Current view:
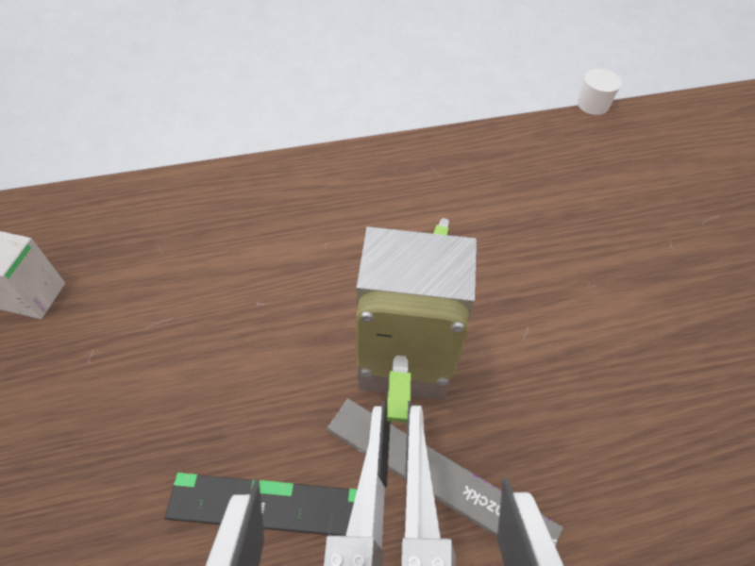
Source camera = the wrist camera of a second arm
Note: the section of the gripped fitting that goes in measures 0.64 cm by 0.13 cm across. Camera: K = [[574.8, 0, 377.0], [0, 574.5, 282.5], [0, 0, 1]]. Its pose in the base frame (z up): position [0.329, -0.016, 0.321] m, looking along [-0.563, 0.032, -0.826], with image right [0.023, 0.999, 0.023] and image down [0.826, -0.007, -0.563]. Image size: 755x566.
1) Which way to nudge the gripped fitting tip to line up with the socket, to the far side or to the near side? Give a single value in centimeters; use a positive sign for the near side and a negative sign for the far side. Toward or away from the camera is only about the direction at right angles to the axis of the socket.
-0.10
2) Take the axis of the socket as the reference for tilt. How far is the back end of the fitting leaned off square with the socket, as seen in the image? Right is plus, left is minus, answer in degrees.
3°
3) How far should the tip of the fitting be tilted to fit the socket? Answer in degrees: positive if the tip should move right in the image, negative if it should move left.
+3°
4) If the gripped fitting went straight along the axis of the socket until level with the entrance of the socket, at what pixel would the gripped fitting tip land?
[402, 336]
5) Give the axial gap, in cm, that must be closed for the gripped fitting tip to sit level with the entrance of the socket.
1.01 cm
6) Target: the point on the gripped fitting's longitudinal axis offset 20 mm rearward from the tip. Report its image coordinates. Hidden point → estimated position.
[398, 397]
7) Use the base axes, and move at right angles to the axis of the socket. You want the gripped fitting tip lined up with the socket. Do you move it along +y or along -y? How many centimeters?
0.85 cm -y
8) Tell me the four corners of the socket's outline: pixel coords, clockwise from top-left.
[376, 333], [391, 335], [391, 337], [376, 335]
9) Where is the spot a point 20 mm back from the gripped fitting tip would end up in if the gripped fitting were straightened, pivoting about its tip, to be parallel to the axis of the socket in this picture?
[396, 397]
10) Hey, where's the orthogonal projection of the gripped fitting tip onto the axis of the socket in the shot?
[381, 355]
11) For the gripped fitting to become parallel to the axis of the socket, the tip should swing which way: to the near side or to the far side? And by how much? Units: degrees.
1° to the near side
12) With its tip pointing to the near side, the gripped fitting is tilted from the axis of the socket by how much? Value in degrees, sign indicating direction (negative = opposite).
-1
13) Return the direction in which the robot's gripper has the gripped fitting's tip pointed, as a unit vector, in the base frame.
[-1.00, 0.09, -0.03]
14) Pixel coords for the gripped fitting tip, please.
[400, 356]
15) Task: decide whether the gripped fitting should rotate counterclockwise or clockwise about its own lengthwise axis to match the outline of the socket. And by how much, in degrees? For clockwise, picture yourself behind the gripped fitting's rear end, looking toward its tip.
Can't tell exactly from this view: somewhere between 19° clockwise and 15° counterclockwise. A closer look or another angle would help.
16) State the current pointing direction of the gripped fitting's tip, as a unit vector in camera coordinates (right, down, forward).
[0.06, -0.81, 0.58]
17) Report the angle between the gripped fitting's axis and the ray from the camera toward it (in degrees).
61
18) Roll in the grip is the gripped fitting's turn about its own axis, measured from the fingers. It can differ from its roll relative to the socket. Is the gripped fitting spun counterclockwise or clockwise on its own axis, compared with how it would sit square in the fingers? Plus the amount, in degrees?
Can't tell exactly from this view: somewhere between 23° clockwise and 10° counterclockwise. I'd look again from closer, or from another side.
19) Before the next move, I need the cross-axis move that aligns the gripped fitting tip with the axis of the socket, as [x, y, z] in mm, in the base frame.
[-1.2, -8.5, -0.9]
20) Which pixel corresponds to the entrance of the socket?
[384, 335]
